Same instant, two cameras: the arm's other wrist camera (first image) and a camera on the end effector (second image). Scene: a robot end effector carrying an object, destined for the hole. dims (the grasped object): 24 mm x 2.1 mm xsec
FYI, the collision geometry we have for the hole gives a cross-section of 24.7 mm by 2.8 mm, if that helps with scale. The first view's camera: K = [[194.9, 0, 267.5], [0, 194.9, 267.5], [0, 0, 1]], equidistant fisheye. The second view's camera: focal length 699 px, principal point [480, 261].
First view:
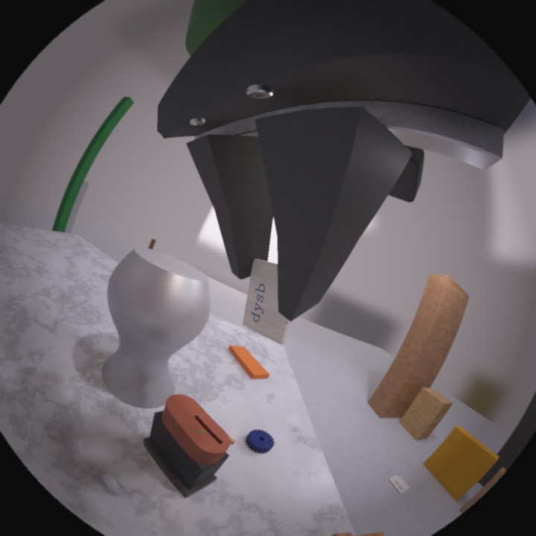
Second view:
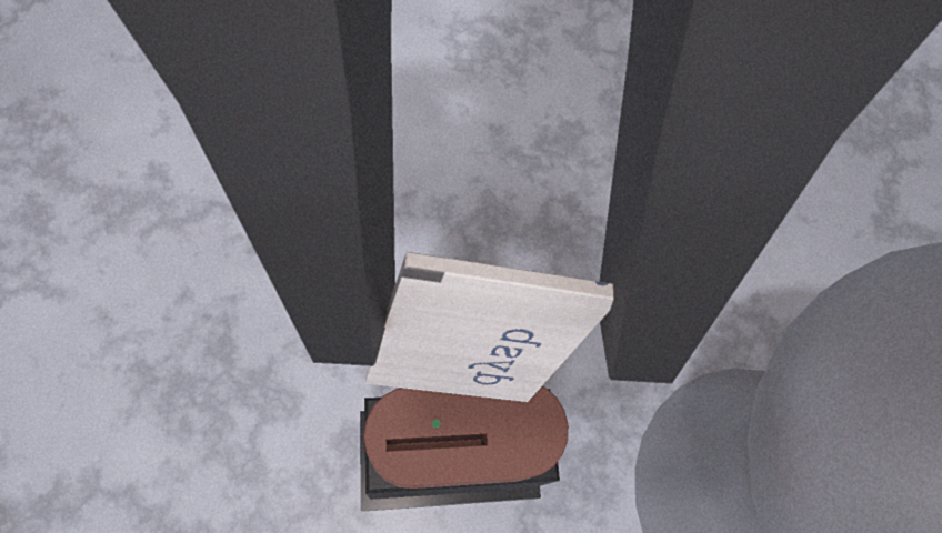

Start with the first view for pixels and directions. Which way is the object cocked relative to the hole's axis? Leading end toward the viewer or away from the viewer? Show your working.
If it were straight, the object would be seen about 72° from end-on
It's seen about 67° from end-on
Its upper end leans 72 - 67 = 5° toward the viewer, so its leading end points away from the viewer
So: away
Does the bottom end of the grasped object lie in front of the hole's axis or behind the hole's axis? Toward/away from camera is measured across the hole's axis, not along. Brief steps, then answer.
Leading end at [261, 334], hole at [207, 429]
Gap along the axis ≈ 75.1 mm
Pushed straight in, it lands at [210, 432]
Its miss has a component of 1.4 px toward the viewer
Scale that way ≈ 1.13 px/mm
Offset = 1.4 / 1.13 = 1.2 mm
So: in front
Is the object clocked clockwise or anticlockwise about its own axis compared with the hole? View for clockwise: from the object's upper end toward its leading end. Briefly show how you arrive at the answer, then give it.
Across its leading end, its midline runs from [244, 324] to [282, 344]
Matched to the hole, that would run from [241, 324] to [284, 344]
So it's rolled about 7° clockwise
So: clockwise
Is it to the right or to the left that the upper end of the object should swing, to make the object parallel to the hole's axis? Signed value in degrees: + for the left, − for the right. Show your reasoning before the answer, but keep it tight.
Leading end at [261, 334]
30 mm back along its center line: [274, 267]
If it were straight, that would be at [290, 272]
The difference has a component of 16.6 px to the left
At about 2.36 px/mm, that's 16.6 / 2.36 = 7.0 mm
Its upper end leans asin(7.0 / 30) = 13° that way, so its leading end points to the right
So: -13
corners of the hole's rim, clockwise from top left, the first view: [193, 416], [196, 415], [223, 442], [219, 444]
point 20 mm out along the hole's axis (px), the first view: [217, 410]
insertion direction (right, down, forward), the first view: [-0.42, 0.91, 0.00]
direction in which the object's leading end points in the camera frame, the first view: [-0.18, 0.98, 0.06]
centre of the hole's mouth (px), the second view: [437, 442]
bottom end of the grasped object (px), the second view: [448, 386]
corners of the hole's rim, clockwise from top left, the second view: [386, 439], [486, 433], [487, 445], [386, 451]
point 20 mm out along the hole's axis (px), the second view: [442, 432]
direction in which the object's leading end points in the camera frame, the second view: [-0.26, 0.52, 0.81]
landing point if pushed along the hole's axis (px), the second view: [426, 443]
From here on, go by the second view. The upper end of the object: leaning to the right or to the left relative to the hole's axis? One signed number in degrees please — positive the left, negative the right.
-9
